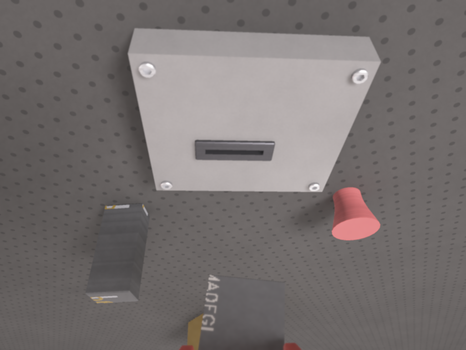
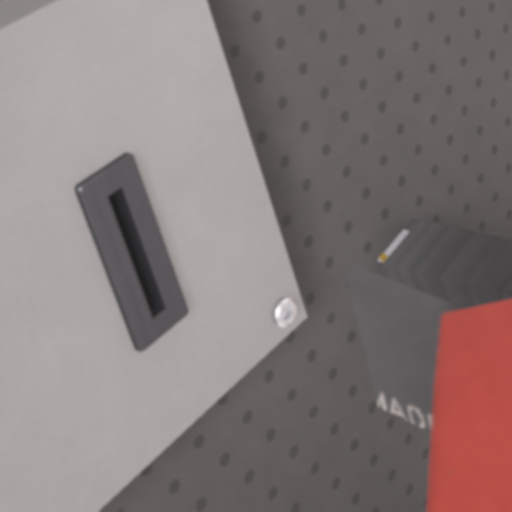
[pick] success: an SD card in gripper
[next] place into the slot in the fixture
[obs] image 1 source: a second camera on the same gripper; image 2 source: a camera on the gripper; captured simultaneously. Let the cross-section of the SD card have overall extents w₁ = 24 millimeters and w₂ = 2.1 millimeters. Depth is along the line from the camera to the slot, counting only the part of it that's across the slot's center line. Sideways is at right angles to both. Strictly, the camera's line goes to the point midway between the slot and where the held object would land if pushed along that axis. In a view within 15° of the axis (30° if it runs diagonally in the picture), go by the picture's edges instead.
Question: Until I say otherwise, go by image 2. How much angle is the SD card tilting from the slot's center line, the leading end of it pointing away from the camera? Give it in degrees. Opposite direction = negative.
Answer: -6
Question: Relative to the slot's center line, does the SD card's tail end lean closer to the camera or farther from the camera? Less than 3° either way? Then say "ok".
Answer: farther
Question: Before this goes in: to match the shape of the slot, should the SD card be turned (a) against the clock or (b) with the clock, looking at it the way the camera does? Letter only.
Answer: b
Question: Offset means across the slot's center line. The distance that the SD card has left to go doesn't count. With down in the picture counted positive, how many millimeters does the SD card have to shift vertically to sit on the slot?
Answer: -1.7 mm
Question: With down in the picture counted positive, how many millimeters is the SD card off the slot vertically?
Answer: 1.7 mm
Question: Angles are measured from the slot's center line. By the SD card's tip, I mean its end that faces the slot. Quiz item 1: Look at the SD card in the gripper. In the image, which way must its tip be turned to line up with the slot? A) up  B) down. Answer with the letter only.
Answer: B
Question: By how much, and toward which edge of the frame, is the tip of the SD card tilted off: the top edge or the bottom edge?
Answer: 5° toward the top edge
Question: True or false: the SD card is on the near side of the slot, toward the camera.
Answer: True
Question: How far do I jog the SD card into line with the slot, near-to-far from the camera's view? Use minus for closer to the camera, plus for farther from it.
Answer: +4.3 mm
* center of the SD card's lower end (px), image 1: (246, 279)
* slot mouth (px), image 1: (234, 152)
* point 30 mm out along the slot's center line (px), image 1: (236, 213)
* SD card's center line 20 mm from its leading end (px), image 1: (241, 347)
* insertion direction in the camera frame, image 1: [-0.03, -0.79, 0.61]
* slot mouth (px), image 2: (137, 253)
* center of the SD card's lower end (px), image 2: (366, 337)
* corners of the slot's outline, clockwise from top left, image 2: (107, 196), (121, 186), (165, 308), (152, 318)
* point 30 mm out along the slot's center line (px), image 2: (256, 290)
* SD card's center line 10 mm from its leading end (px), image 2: (424, 363)
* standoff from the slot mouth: 57.0 mm
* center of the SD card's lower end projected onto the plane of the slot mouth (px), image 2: (114, 257)
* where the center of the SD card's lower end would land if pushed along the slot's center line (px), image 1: (240, 145)
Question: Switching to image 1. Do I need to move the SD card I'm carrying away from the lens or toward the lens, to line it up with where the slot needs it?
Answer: I need to move it away from the lens.
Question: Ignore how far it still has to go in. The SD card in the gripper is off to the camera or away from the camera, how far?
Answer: To the camera, 4.0 mm.
